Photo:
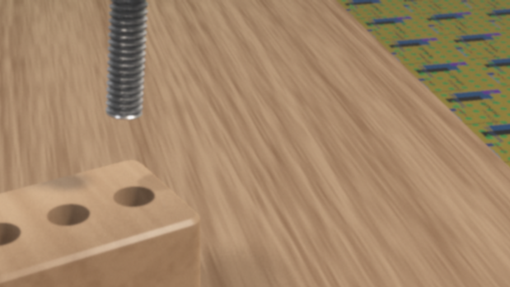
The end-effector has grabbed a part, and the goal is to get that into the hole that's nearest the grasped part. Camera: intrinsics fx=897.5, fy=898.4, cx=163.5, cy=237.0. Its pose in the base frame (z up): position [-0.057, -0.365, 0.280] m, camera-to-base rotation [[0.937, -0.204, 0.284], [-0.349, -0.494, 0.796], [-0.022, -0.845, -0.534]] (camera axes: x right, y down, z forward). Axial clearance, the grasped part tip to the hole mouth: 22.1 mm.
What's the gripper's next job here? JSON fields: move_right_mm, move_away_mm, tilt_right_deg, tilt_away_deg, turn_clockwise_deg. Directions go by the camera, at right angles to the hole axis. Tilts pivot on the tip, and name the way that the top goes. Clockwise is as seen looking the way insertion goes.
{"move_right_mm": 1.6, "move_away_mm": -4.9, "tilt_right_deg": -5, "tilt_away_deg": -5, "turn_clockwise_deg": 0}
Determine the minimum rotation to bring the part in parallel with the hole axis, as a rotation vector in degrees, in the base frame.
[4, -6, 0]
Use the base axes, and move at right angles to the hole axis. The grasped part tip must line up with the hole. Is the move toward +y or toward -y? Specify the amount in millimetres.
5 mm -y
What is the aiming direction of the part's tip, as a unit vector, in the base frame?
[-0.11, -0.06, -0.99]
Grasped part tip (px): (124, 114)
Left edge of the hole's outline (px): (113, 197)
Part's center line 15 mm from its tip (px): (126, 58)
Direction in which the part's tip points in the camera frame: [-0.06, 0.89, 0.45]
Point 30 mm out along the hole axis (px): (129, 93)
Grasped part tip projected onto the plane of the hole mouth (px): (127, 187)
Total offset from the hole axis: 5 mm
